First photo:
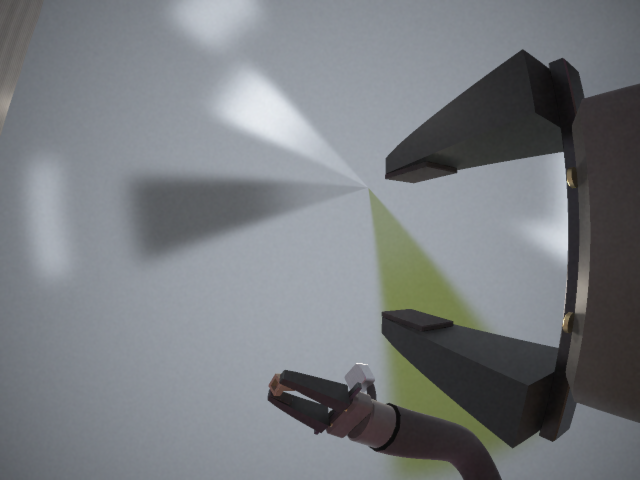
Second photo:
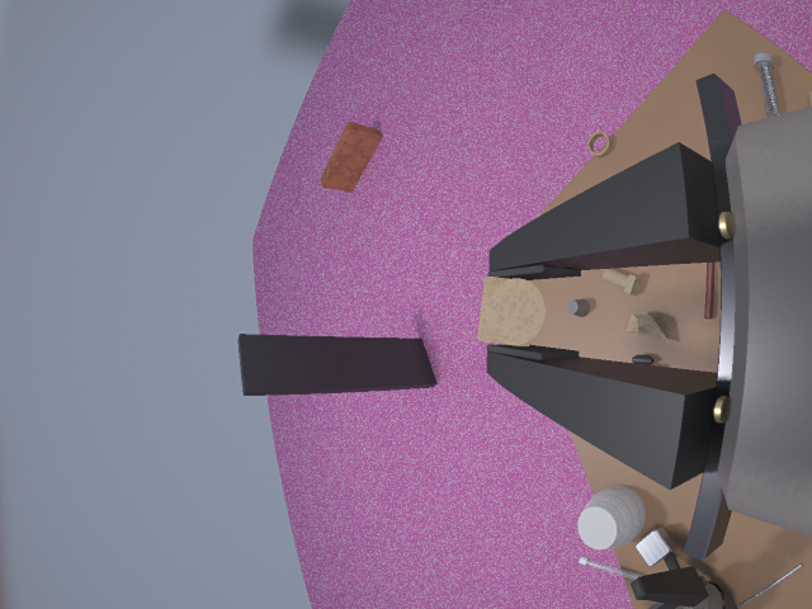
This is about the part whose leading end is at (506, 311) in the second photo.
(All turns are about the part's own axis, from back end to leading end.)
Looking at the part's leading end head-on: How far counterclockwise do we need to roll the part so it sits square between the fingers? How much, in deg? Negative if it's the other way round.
-6

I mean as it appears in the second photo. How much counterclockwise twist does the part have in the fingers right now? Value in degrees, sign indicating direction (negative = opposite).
-6

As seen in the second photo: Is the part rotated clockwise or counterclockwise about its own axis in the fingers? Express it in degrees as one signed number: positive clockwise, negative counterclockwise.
6

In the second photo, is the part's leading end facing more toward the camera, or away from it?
away

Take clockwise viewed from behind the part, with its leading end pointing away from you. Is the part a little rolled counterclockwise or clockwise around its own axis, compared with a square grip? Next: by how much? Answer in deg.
clockwise, 6 degrees

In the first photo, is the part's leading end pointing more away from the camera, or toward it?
toward
